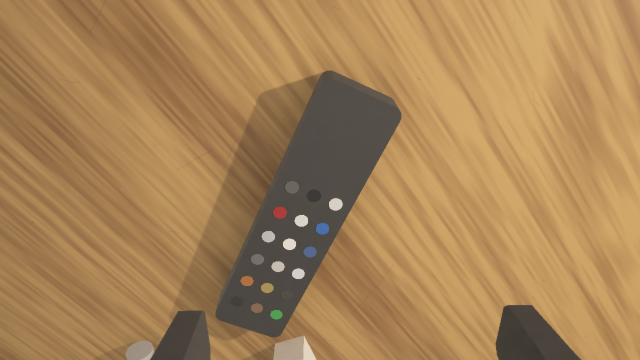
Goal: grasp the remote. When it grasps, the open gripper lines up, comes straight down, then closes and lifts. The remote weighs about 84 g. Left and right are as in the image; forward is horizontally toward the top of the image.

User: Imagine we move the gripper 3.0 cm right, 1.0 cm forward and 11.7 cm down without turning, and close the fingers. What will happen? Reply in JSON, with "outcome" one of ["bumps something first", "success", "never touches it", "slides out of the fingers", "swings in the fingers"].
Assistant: {"outcome": "bumps something first"}

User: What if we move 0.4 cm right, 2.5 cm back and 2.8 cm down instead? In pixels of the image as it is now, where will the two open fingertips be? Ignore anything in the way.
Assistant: (243, 326) and (469, 322)

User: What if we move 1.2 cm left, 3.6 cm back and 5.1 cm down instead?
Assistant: (213, 304) and (409, 301)

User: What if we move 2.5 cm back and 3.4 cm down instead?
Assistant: (234, 312) and (452, 308)
